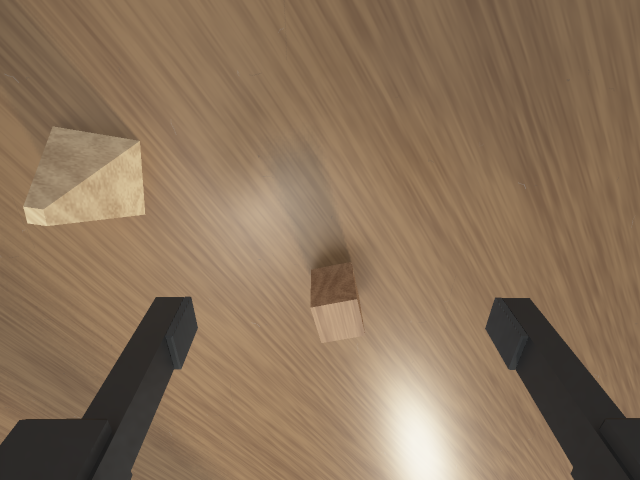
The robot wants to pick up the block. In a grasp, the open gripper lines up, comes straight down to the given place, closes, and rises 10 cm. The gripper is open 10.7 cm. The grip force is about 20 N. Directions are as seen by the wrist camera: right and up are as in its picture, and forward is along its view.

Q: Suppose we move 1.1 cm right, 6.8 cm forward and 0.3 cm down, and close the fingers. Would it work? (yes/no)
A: yes

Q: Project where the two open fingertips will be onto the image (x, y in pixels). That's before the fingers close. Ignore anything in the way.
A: [258, 293] and [452, 294]

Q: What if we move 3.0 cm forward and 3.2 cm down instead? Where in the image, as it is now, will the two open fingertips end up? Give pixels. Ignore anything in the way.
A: [218, 370] and [458, 370]

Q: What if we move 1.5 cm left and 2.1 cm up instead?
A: [152, 254] and [447, 255]

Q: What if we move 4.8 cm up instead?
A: [195, 180] and [489, 182]

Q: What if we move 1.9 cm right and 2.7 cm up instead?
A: [248, 238] and [542, 239]

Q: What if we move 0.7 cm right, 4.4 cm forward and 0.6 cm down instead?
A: [241, 305] and [460, 305]

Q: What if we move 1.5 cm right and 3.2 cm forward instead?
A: [252, 298] and [489, 298]

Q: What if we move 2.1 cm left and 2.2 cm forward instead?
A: [163, 301] and [416, 302]

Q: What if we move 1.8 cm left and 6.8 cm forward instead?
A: [205, 287] and [399, 287]
